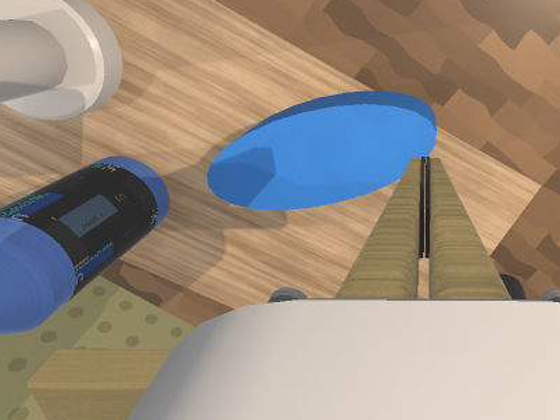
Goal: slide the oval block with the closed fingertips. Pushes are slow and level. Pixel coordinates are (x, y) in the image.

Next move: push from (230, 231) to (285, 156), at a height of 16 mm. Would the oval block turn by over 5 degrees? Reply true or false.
true
